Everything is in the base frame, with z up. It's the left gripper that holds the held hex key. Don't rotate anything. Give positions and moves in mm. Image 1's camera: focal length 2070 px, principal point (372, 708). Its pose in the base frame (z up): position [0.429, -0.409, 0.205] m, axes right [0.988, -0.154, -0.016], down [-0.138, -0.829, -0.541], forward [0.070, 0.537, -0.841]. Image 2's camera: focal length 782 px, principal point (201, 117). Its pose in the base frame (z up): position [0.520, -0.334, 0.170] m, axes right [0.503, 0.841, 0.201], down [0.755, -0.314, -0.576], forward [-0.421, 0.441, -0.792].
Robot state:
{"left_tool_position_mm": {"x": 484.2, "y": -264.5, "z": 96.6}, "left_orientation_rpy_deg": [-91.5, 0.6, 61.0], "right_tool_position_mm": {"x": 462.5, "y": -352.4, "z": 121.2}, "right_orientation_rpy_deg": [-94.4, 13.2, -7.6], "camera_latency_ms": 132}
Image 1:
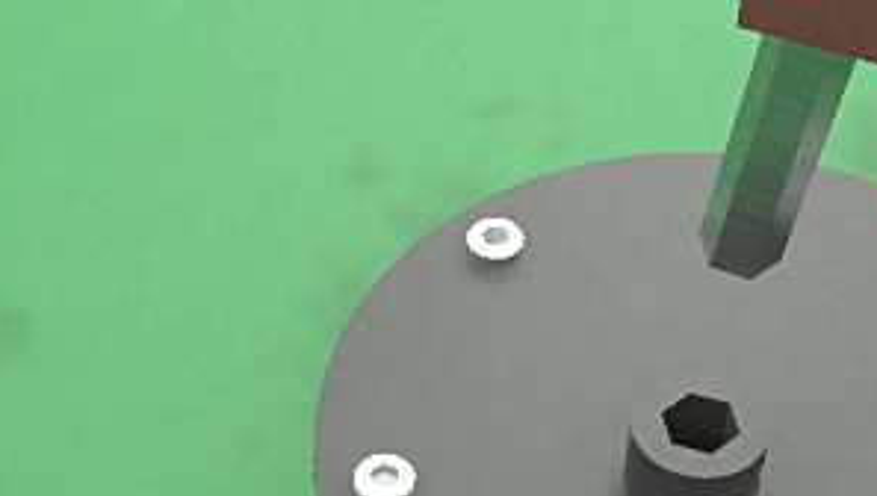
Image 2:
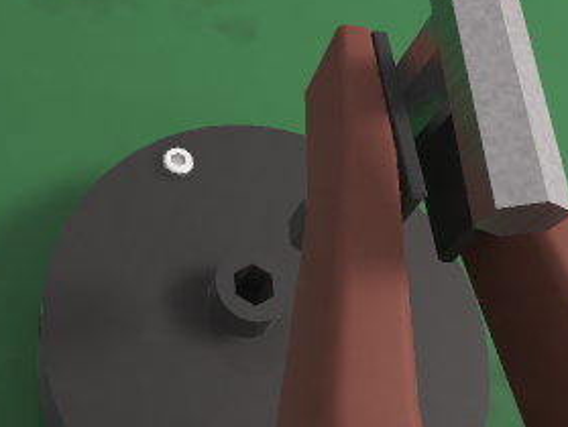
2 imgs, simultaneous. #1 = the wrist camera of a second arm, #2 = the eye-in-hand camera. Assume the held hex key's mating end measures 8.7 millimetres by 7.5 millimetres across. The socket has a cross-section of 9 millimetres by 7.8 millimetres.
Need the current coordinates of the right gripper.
{"x": 462.5, "y": -352.4, "z": 121.2}
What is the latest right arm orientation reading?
[-94.4, 13.2, -7.6]
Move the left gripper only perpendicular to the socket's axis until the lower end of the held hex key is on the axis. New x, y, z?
{"x": 482.1, "y": -268.1, "z": 96.6}
